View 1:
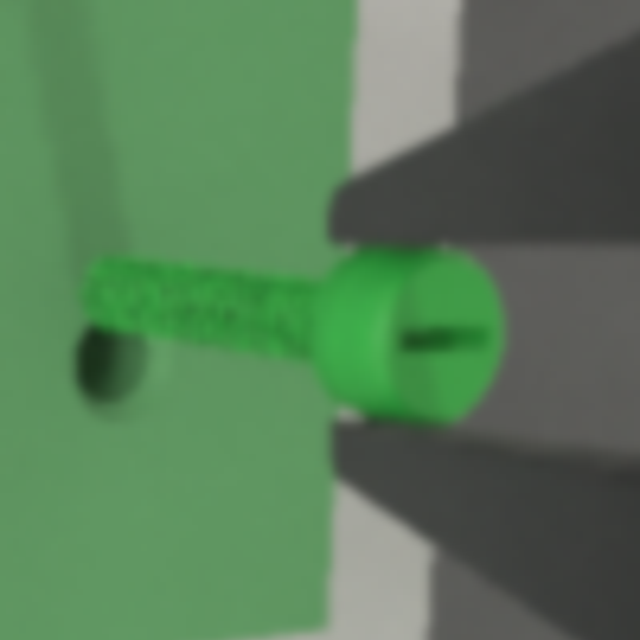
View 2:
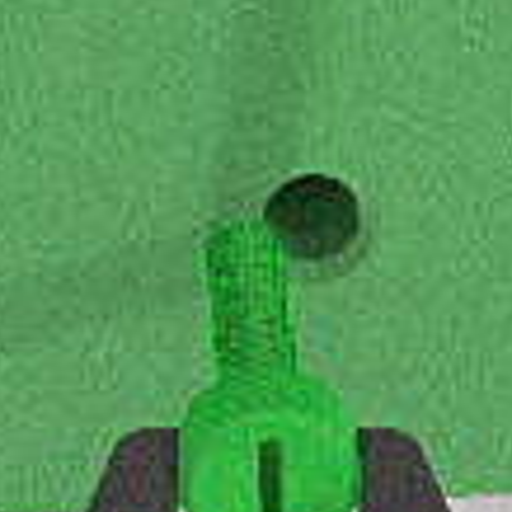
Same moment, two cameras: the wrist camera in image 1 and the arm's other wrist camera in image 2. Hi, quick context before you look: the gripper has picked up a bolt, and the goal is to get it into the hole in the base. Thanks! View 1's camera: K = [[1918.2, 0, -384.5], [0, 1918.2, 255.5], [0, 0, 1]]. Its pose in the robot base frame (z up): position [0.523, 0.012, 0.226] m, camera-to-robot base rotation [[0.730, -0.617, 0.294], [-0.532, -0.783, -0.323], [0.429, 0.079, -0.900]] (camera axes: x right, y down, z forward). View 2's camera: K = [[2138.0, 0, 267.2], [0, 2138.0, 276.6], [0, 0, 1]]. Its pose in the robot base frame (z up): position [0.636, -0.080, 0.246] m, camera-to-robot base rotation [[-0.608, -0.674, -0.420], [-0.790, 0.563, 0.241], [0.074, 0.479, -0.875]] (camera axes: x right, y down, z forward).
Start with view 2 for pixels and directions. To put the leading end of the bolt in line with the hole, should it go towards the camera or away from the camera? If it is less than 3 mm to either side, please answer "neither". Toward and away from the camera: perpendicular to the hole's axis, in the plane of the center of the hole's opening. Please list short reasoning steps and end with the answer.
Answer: View 2: tip at (241, 251), hole at (313, 225)
View 1: tip at (109, 291), hole at (123, 360)
Let g be the gap along the axis, d the offset away from view 2's camera, and s the offset to the right in view 2
s ≈ -4.7 mm
In view 2 it looks 0.7 mm out along the axis: 0.47 g + 0.88 d + 0.03 s = 0.7
In view 1 it looks -1.7 mm out along the axis: 0.66 g - 0.71 d + 0.25 s = -1.7
Solving: g = 0.1 mm, d = 0.9 mm
Final answer: neither
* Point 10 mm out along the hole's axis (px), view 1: (232, 381)
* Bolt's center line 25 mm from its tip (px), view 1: (418, 335)
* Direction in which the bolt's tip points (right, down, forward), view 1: [-0.43, -0.08, 0.90]
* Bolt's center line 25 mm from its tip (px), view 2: (269, 474)
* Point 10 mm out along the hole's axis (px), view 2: (329, 304)
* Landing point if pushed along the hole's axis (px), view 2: (240, 250)
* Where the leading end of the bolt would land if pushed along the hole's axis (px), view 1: (107, 291)

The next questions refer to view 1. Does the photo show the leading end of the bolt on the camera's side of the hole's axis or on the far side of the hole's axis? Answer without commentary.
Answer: Camera's side

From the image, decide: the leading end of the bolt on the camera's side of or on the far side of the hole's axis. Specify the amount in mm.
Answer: Camera's side, 2.3 mm

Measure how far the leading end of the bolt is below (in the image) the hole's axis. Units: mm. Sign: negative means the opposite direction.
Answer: -4.3
